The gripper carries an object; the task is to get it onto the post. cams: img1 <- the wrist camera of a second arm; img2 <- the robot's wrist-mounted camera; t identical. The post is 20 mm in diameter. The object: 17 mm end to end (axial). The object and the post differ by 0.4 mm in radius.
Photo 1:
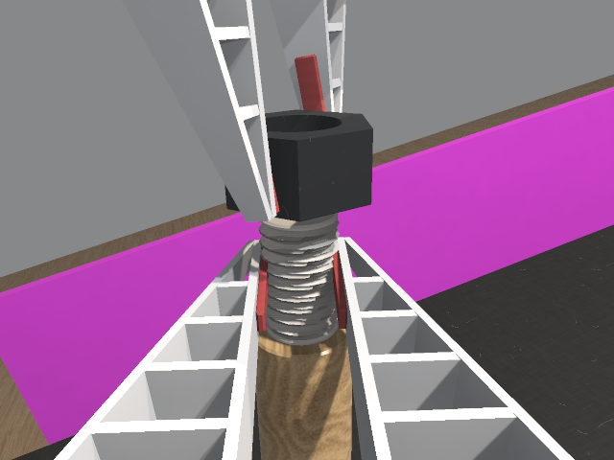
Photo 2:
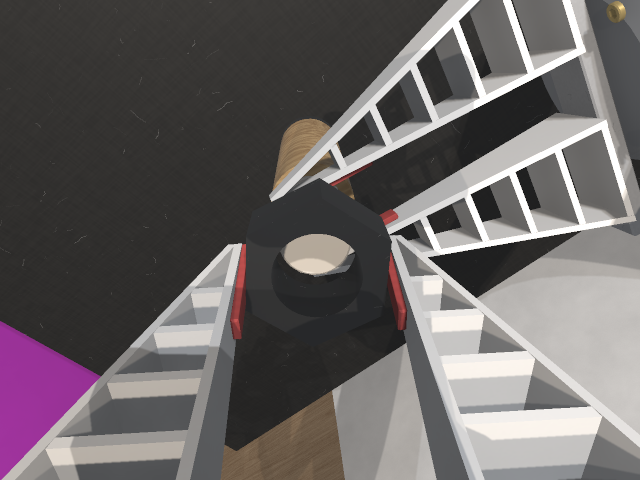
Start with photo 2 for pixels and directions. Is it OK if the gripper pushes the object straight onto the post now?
Yes. It's lined up and straight, so guide it straight on.
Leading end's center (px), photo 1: (298, 194)
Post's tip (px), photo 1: (298, 211)
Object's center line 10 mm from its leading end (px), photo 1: (297, 153)
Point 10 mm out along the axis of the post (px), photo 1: (297, 171)
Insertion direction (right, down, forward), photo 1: [0.02, 0.93, 0.38]
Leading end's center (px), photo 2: (315, 248)
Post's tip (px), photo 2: (315, 242)
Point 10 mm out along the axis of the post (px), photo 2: (315, 257)
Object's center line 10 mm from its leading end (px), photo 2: (316, 264)
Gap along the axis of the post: 4.5 mm
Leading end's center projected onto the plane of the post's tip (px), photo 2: (315, 241)
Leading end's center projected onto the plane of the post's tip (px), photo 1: (299, 212)
